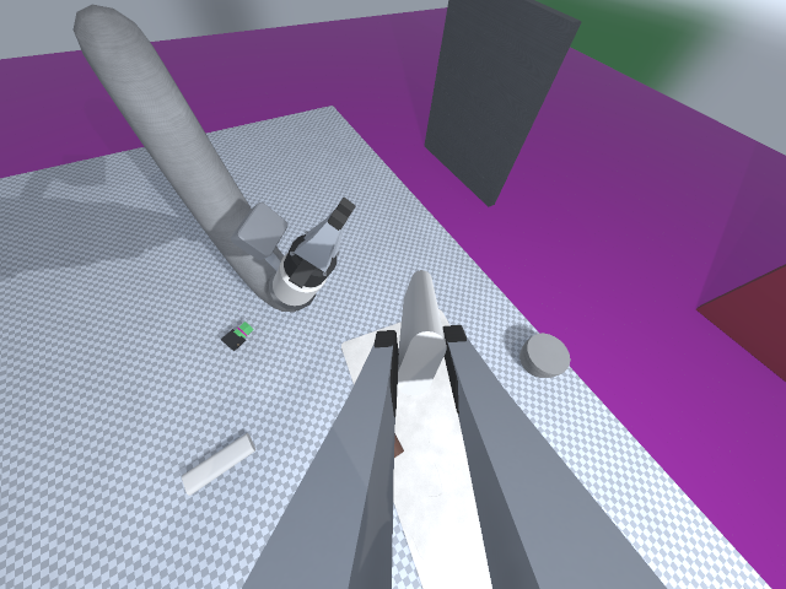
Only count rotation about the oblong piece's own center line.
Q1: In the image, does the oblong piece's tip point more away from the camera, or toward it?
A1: Away
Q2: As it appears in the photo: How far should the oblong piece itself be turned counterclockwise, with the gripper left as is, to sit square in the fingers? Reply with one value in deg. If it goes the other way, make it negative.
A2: 25
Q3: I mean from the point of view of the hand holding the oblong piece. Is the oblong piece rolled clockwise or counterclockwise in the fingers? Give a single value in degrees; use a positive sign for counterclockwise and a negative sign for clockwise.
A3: -25
